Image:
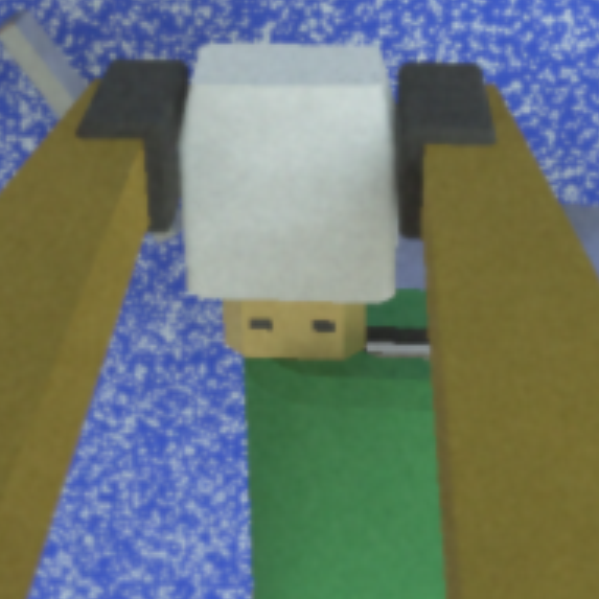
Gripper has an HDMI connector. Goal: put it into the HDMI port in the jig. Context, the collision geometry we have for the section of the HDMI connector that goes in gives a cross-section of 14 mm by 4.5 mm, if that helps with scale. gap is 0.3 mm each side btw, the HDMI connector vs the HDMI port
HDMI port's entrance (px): [423, 342]
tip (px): [294, 345]
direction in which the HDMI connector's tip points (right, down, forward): [0.04, 0.90, 0.44]
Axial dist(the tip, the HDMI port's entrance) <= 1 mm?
yes
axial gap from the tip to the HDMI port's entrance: 0 mm
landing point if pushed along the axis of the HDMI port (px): [294, 347]
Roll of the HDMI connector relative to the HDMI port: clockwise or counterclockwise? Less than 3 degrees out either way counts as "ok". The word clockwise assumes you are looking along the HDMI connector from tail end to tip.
ok
